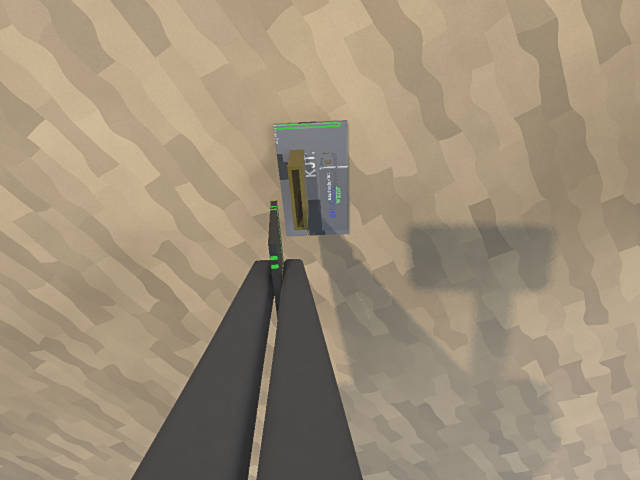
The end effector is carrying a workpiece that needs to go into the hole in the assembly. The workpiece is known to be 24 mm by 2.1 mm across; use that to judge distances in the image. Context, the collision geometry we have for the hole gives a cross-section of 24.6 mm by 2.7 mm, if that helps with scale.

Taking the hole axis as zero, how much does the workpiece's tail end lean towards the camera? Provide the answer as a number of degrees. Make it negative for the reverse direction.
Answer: 13

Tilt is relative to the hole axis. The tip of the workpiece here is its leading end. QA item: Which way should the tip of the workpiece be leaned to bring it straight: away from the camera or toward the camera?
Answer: The tip should be leaned 13° toward the camera.

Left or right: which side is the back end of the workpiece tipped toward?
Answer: Right

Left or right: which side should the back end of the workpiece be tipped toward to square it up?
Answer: Left
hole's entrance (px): x=298, y=199
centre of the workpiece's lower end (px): x=277, y=235
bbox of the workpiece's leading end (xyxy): [270, 200, 284, 268]
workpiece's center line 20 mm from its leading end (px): x=277, y=264
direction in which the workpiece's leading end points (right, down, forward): [-0.09, -0.42, 0.90]
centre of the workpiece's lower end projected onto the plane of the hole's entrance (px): x=283, y=198
